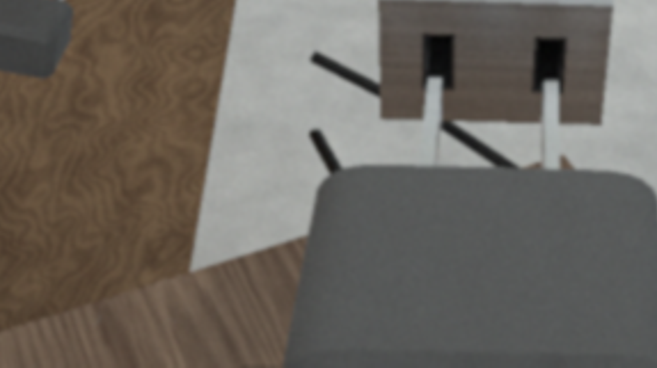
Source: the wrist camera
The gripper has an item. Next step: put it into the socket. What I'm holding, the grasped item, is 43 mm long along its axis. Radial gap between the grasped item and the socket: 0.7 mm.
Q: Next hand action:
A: It's lined up and straight, so guide it straight in.
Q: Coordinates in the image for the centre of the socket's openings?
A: (493, 64)
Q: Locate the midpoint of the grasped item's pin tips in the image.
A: (492, 98)
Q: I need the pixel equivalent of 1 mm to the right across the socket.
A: 8.7
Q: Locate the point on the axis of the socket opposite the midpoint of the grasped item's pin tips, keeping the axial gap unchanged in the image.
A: (492, 98)
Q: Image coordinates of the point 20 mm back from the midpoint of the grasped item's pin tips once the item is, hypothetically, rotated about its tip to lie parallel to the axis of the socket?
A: (486, 245)
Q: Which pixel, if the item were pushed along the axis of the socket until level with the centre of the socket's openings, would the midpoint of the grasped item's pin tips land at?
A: (493, 64)
